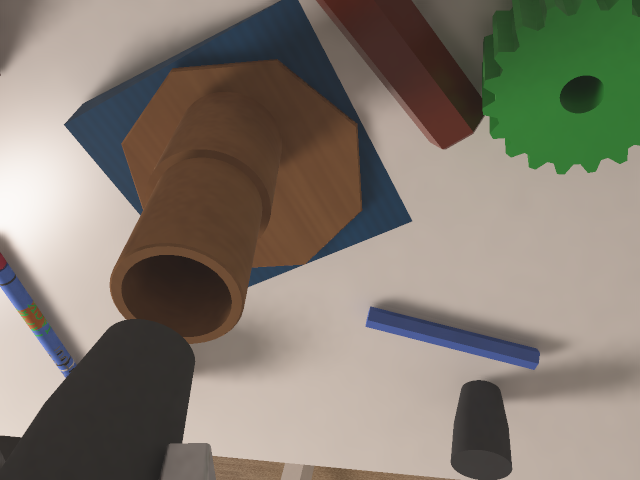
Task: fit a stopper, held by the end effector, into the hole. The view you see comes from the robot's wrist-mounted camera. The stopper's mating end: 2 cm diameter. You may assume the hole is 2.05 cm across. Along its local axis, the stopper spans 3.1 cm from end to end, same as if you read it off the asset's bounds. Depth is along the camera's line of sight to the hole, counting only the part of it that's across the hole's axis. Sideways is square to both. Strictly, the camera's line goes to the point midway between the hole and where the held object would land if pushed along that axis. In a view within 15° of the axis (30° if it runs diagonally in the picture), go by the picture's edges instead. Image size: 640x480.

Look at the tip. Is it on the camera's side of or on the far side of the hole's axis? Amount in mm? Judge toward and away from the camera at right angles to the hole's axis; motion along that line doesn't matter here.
Camera's side, 1.7 mm
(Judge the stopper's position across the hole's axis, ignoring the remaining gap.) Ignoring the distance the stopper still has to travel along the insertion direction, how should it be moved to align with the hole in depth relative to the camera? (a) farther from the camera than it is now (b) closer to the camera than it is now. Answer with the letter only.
a
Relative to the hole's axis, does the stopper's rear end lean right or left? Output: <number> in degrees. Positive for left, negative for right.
4
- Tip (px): [148, 353]
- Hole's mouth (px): [176, 298]
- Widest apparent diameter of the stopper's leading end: 96 px
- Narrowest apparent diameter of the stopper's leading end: 61 px
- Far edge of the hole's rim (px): [164, 333]
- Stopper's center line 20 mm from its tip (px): [97, 465]
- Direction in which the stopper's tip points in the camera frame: [0.10, -0.58, 0.81]
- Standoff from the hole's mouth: 15.7 mm
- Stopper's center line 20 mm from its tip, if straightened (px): [108, 466]
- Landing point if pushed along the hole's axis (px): [171, 289]
